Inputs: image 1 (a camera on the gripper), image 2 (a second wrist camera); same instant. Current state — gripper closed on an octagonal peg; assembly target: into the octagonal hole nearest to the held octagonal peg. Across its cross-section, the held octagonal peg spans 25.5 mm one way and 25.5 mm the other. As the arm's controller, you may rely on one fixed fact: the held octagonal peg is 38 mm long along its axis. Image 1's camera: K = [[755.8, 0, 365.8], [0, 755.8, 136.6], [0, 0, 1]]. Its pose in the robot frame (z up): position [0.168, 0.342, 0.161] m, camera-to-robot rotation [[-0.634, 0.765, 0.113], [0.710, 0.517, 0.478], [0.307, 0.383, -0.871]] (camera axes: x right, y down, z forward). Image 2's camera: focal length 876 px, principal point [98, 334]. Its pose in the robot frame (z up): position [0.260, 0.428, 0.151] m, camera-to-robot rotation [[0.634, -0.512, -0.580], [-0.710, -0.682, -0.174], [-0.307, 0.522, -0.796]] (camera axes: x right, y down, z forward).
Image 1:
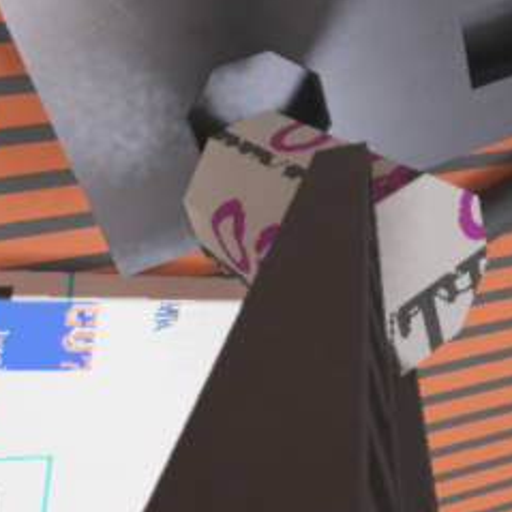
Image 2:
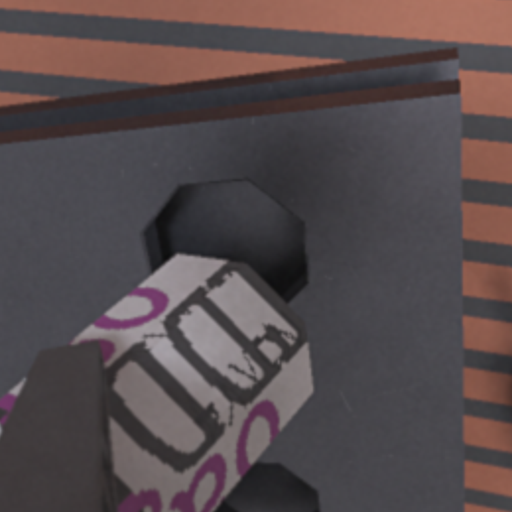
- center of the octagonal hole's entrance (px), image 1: [261, 121]
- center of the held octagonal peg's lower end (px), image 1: [261, 190]
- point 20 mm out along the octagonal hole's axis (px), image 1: [282, 163]
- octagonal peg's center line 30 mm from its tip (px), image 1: [372, 254]
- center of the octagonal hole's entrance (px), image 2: [224, 258]
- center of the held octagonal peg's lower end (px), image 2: [224, 340]
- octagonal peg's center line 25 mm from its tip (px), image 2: [116, 447]
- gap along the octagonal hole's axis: 26 mm
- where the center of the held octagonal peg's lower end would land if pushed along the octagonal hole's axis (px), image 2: [256, 255]
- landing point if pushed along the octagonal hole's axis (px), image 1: [236, 131]

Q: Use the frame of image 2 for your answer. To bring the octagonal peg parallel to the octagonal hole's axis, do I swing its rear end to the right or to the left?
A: right

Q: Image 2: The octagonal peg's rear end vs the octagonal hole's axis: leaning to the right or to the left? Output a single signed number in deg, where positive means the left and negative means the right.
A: 18

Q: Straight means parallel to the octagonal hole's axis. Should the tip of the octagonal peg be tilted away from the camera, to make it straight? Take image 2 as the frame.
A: Yes

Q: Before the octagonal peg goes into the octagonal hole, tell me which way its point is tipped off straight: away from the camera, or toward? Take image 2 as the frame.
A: Toward

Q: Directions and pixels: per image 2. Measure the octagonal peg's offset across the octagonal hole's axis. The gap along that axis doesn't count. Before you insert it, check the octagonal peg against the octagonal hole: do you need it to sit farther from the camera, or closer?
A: Farther

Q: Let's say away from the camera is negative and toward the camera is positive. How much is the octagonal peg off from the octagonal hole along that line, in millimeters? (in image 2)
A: +3 mm

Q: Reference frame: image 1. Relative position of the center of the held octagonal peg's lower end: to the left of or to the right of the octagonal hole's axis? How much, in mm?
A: left, 5 mm

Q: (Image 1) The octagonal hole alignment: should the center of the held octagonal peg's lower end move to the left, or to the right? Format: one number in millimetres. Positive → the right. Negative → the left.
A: 5

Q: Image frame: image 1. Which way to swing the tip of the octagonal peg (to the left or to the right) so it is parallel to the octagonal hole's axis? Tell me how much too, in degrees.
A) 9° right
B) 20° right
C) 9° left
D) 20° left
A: B

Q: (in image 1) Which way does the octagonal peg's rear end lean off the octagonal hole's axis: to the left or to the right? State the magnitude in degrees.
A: right, 20°
